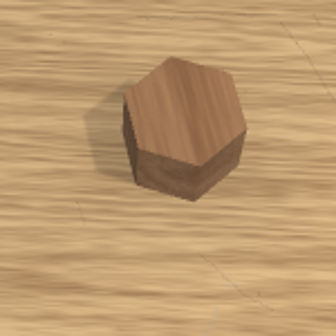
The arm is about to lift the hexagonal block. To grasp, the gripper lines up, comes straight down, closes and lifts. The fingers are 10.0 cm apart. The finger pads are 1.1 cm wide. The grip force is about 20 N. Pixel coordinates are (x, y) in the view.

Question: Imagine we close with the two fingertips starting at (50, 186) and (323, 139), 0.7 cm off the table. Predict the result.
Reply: It's held firmly, and lifts cleanly.
